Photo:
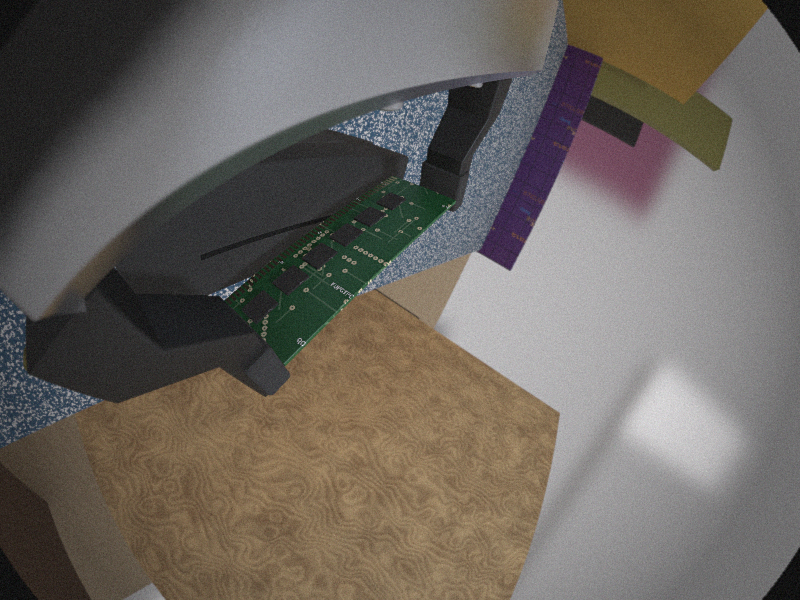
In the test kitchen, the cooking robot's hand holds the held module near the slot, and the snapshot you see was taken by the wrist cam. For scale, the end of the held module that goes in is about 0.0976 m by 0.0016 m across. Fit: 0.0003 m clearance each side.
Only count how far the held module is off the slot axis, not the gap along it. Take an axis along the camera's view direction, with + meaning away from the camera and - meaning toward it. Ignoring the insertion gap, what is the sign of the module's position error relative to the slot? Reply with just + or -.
-
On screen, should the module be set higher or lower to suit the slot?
lower
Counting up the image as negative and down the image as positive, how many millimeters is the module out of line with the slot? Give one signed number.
-1 mm
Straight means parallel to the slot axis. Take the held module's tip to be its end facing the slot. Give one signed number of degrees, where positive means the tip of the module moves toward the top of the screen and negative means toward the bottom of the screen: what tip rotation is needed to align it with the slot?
2.4
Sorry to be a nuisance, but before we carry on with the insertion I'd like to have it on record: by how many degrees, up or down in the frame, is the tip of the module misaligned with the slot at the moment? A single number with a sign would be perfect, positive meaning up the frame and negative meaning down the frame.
-2.4°
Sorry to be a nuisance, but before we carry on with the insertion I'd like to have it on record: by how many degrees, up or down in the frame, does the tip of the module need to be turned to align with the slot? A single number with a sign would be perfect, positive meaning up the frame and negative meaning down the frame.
+2.4°
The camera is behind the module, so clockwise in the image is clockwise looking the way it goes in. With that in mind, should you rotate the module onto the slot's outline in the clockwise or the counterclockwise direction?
Rotate it in the clockwise direction.
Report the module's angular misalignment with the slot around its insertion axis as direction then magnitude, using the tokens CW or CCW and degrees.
CCW 20.2
